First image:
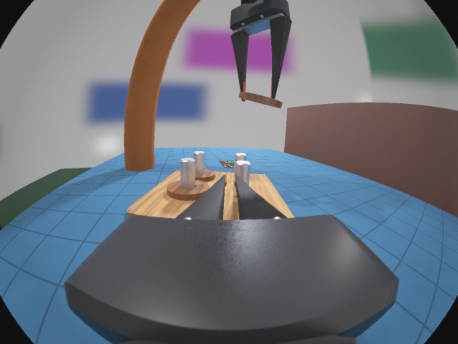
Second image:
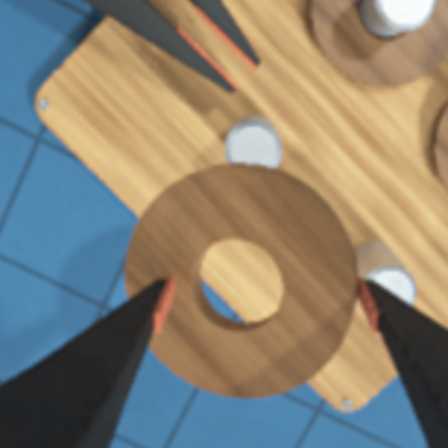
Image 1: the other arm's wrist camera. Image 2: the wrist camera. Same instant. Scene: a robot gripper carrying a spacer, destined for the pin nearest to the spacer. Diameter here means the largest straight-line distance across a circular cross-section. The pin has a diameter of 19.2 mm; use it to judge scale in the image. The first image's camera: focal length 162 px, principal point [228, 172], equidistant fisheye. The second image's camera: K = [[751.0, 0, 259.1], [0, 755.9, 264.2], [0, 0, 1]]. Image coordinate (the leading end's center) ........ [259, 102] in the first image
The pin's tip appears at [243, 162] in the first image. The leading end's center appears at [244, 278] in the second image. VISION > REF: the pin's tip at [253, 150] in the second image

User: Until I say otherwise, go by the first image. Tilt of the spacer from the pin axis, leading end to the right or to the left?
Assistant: left

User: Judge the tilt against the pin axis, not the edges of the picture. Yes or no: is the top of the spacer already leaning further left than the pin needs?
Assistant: no

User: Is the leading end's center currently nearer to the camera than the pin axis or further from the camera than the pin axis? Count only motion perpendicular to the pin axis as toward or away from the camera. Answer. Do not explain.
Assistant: further

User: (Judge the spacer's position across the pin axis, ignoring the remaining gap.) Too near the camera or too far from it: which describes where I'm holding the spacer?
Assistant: Too far from it.

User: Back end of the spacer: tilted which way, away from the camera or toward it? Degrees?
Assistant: Toward the camera, 8.8°

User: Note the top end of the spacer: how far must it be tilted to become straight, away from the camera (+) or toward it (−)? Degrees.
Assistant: 8.8°
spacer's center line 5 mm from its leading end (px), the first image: [260, 99]
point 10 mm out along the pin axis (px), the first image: [243, 153]
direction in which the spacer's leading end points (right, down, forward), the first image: [-0.20, 0.89, 0.41]
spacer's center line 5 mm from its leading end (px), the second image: [238, 283]
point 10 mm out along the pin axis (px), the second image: [253, 153]
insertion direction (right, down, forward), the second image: [0.00, -0.24, 0.97]
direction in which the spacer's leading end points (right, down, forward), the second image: [0.23, -0.23, 0.95]
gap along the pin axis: 0.0754 m
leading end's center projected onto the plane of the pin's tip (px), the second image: [248, 220]
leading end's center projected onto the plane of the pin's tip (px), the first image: [256, 160]

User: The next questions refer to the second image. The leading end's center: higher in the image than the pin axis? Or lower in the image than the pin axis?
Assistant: lower

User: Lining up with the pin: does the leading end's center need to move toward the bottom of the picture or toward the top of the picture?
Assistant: up
